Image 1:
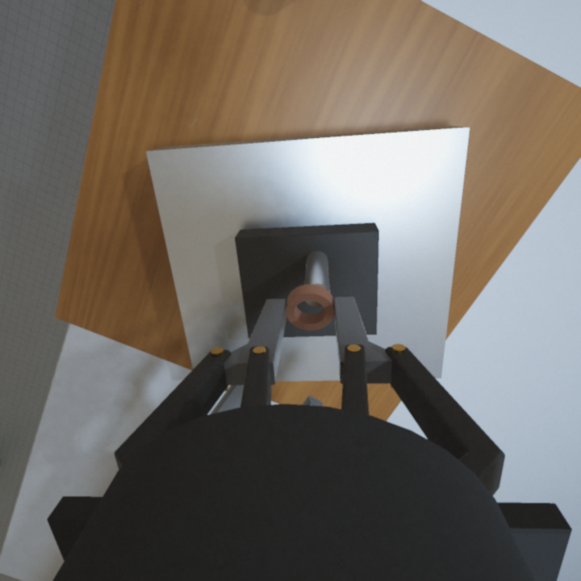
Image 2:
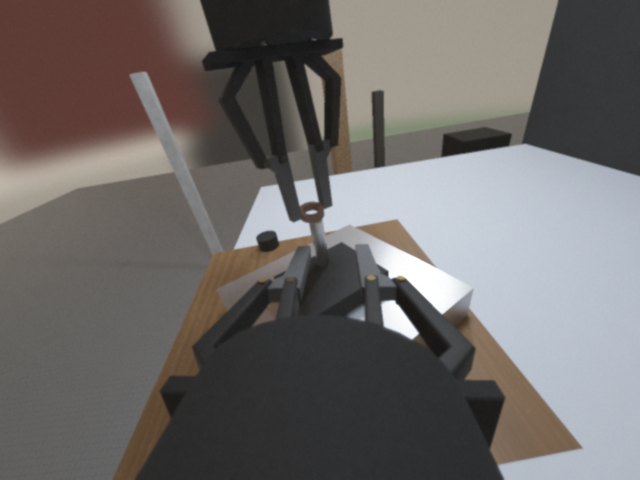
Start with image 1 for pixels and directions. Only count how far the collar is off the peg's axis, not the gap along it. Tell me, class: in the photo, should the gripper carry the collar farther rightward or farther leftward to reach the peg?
It should carry it farther rightward.

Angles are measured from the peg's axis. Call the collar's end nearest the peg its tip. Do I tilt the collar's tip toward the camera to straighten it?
No.

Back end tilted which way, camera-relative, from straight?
Away from the camera.

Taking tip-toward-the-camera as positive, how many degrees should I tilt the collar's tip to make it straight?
-12 degrees
